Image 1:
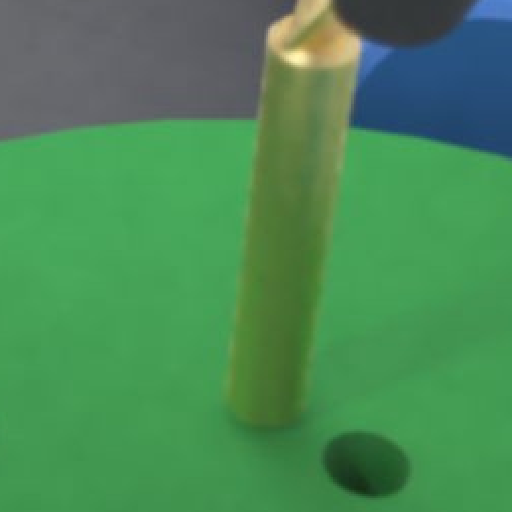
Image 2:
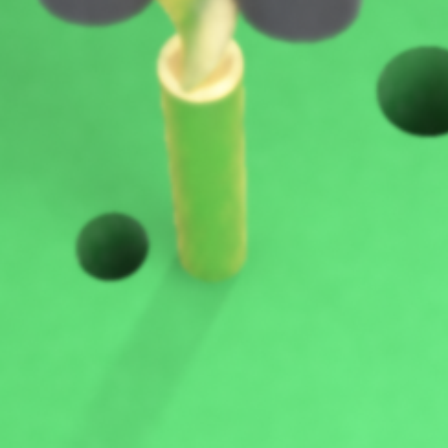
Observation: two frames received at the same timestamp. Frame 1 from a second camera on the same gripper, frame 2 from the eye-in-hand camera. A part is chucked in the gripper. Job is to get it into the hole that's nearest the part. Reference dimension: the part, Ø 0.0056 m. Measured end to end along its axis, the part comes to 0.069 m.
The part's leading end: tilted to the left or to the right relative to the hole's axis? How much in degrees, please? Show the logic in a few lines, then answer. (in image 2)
Leading end at (212, 253)
30 mm back along its center line: (200, 68)
If it were straight, that would be at (177, 83)
The difference has a component of 25.9 px to the right
At about 15.01 px/mm, that's 25.9 / 15.01 = 1.7 mm
Its top leans asin(1.7 / 30) = 3° that way, so its leading end points to the left
Final answer: 3 degrees left

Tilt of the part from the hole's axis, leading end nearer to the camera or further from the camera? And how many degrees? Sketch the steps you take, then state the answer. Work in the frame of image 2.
Leading end at (212, 253)
30 mm back along its center line: (200, 68)
If it were straight, that would be at (177, 83)
The difference has a component of 8.2 px further from the camera
At about 13.26 px/mm, that's 8.2 / 13.26 = 0.6 mm
Its top leans asin(0.6 / 30) = 1° that way, so its leading end points nearer to the camera
Final answer: 1 degree nearer

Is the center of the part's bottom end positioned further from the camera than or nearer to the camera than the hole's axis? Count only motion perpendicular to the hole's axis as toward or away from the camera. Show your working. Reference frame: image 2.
Image 2: leading end at (212, 253), hole at (112, 246)
Image 1: leading end at (263, 404), hole at (366, 463)
Let g be the gap along the axis, d the offset away from image 2's camera, and s the offset to the right in image 2
s ≈ 7.9 mm
In image 2 it looks -3.3 mm out along the axis: 0.4 g + 0.91 d - 0.06 s = -3.3
In image 1 it looks 2.0 mm out along the axis: 0.72 g - 0.7 d - 0.05 s = 2.0
Solving: g = 0.2 mm, d = -3.2 mm
Final answer: Nearer

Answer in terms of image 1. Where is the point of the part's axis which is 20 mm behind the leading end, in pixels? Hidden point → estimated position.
(294, 180)

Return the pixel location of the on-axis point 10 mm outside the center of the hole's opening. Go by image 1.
(396, 358)

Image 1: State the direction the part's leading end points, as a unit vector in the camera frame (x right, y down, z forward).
[-0.11, 0.76, 0.64]

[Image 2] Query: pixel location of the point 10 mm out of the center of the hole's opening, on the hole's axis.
(95, 197)

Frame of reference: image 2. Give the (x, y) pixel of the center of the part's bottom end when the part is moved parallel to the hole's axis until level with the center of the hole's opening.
(213, 255)

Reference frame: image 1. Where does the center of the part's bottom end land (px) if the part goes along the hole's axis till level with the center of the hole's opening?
(262, 407)
